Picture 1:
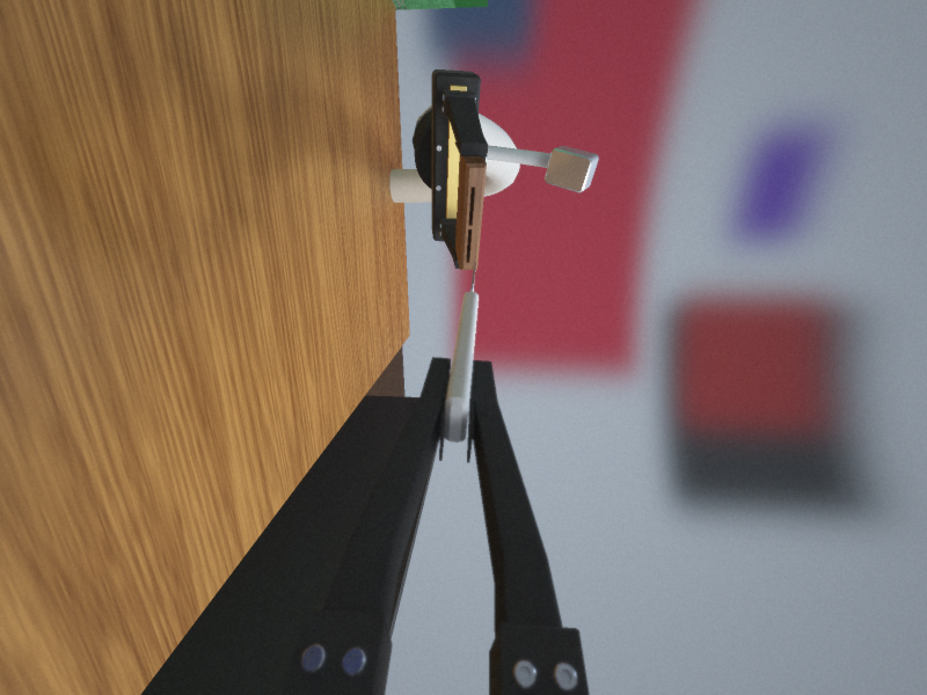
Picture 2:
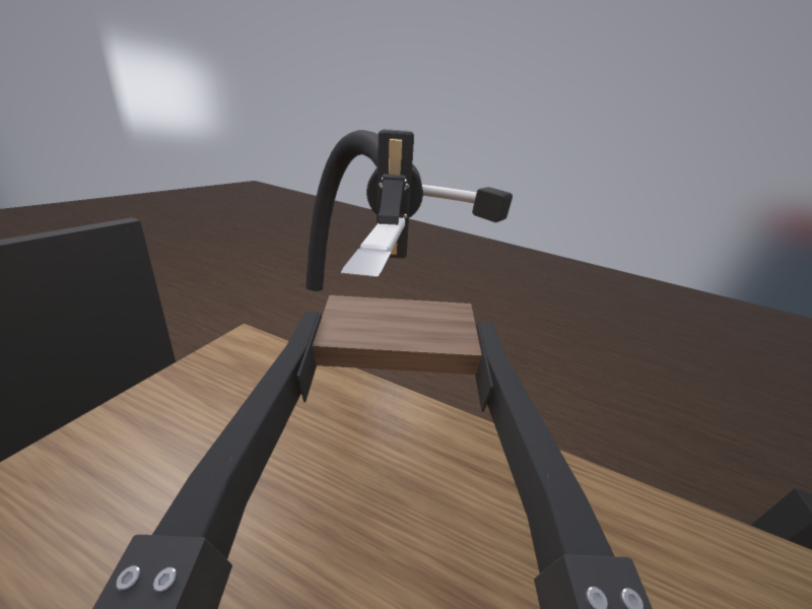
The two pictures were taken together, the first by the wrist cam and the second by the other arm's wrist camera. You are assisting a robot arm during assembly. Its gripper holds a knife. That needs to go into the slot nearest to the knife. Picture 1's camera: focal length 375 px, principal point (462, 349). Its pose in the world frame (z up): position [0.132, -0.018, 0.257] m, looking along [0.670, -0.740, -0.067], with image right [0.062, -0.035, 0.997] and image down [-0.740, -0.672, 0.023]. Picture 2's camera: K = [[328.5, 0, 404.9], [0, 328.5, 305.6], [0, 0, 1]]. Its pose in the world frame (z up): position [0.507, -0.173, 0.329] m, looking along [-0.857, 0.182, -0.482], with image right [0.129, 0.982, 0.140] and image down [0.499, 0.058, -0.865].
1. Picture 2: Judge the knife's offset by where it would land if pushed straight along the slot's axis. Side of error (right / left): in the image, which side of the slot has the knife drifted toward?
Left
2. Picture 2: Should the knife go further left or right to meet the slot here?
right
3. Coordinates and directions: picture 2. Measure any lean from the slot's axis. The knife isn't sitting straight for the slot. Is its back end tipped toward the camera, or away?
Away
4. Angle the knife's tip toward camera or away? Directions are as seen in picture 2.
away
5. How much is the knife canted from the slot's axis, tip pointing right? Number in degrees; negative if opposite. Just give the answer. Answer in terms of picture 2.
-8
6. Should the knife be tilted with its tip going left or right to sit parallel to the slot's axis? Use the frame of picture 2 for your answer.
Right
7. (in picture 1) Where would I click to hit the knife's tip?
(474, 277)
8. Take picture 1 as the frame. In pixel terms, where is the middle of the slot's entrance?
(468, 246)
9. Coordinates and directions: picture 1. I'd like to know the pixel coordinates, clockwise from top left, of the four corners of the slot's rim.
(468, 229), (471, 229), (469, 262), (466, 262)
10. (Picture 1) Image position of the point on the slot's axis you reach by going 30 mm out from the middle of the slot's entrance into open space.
(475, 267)
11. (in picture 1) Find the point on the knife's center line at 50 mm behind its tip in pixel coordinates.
(469, 313)
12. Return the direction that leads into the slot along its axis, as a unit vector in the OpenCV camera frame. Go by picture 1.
[-0.12, -0.64, 0.76]
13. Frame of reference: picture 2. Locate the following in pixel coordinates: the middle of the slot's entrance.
(367, 306)
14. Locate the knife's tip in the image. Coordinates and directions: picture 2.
(359, 274)
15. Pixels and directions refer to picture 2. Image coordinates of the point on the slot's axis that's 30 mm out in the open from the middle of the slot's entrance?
(373, 274)
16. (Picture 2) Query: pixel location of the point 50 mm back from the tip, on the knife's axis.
(376, 248)
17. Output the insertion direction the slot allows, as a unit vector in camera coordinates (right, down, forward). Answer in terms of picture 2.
[-0.02, 0.64, -0.77]
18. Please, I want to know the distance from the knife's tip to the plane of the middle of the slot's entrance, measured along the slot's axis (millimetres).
28.4 mm
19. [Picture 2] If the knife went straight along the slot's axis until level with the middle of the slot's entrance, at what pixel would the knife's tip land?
(352, 305)
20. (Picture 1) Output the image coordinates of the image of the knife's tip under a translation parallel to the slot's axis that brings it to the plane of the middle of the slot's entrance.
(468, 257)
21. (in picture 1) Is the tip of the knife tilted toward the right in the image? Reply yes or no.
yes
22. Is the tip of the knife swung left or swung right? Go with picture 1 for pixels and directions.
It's swung right.
